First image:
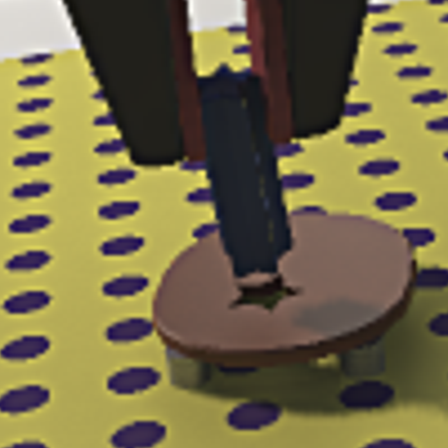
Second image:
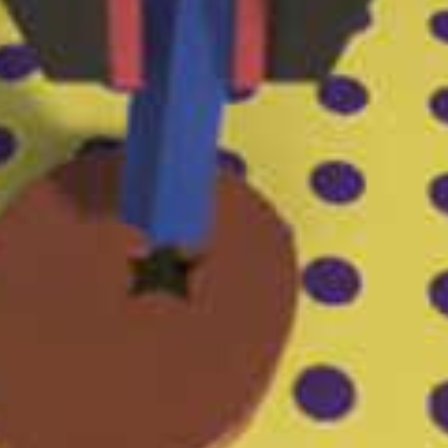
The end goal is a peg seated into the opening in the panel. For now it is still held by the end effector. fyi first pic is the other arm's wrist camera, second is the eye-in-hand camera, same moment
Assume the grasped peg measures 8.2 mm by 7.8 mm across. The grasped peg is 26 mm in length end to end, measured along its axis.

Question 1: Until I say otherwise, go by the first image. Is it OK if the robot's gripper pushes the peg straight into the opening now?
No. Tilt the peg's top 3° right and 16° farther from the camera, pivoting on its lower end. Roll it 21° clockwise, as seen from its top. Shift the peg 1 mm farther from the camera. Then guide it straight in.
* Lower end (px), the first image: (258, 260)
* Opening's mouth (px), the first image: (264, 293)
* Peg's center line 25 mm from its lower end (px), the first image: (222, 86)
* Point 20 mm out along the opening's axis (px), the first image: (242, 135)
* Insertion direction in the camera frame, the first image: [0.09, 0.91, 0.39]
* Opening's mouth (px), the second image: (161, 264)
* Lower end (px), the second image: (164, 227)
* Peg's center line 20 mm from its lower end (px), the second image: (187, 34)
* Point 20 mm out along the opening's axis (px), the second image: (160, 125)
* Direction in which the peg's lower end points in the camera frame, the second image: [-0.11, 0.78, 0.62]
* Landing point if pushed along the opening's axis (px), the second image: (164, 256)
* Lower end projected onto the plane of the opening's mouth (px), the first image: (264, 297)
